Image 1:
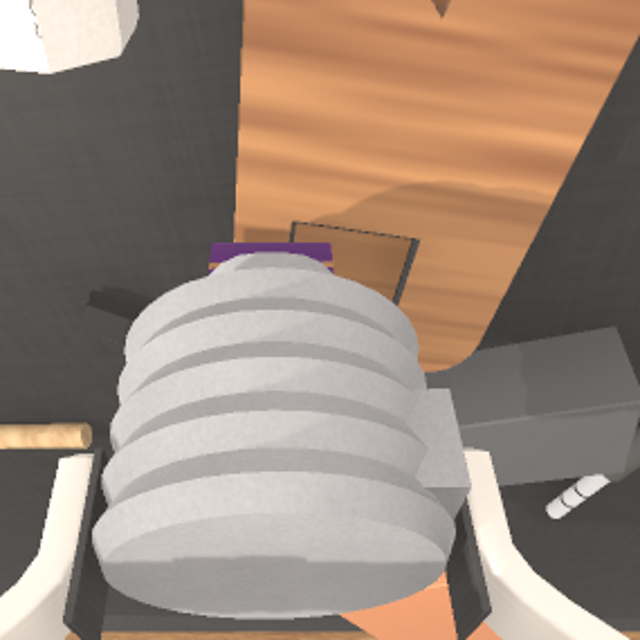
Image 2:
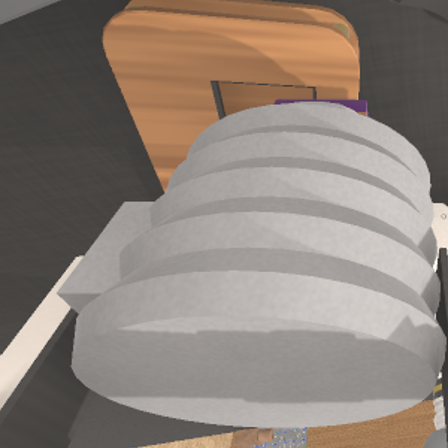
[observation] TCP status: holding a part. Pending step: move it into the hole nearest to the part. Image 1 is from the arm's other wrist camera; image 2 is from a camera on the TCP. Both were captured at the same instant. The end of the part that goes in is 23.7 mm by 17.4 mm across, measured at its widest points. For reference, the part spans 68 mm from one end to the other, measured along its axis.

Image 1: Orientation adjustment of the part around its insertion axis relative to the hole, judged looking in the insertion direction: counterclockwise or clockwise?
clockwise
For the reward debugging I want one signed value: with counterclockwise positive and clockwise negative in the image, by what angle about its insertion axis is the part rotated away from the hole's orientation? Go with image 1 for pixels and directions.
6°
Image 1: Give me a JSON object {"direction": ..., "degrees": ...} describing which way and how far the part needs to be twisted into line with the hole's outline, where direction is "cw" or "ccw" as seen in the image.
{"direction": "cw", "degrees": 6}
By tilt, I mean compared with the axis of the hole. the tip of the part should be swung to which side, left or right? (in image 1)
right
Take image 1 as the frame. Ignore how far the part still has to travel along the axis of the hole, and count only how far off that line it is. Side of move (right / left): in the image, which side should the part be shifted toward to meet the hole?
Right
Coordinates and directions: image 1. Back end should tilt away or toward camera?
toward
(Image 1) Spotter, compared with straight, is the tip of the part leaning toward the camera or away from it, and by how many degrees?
Toward the camera, 2°
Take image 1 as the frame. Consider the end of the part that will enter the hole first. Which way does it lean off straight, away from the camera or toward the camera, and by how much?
Toward the camera, 2°
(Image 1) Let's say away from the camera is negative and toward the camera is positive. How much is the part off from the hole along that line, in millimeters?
+0.9 mm
